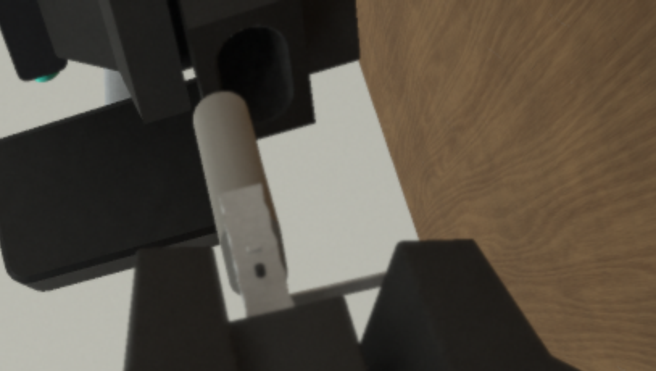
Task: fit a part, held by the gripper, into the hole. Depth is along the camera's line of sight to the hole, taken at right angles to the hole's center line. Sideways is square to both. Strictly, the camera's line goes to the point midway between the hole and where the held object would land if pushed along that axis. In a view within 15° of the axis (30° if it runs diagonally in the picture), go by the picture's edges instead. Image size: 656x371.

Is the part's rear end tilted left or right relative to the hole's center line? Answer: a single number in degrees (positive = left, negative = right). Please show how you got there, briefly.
Leading end at (223, 132)
30 mm back along its center line: (270, 323)
If it were straight, that would be at (276, 322)
The difference has a component of 5.7 px left
At about 10.7 px/mm, that's 5.7 / 10.7 = 0.5 mm
Its rear end leans asin(0.5 / 30) = 1° that way, so its leading end points right
=> +1
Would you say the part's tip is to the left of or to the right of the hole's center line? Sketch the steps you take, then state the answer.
Leading end at (223, 132), hole at (254, 78)
Gap along the axis ≈ 8.0 mm
Pushed straight in, it lands at (212, 91)
Its miss has a component of 44.7 px left
Scale that way ≈ 8.77 px/mm
Offset = 44.7 / 8.77 = 5.1 mm
=> left
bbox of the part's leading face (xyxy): [194, 92, 252, 170]
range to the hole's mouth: 13.3 cm
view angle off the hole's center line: 37 degrees
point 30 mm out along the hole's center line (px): (311, 251)
